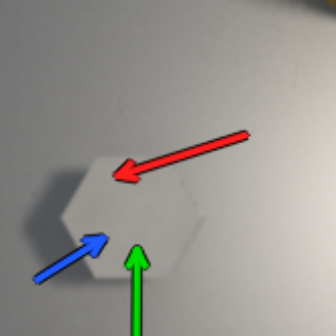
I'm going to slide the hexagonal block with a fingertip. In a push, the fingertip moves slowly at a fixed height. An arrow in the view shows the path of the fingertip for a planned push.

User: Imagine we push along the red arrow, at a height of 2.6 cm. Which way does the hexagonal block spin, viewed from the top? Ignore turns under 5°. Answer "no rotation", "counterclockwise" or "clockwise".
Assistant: counterclockwise

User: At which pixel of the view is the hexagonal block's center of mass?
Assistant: (138, 219)

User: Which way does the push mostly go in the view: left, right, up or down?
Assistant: left

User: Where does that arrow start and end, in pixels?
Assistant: From (245, 135) to (118, 175)
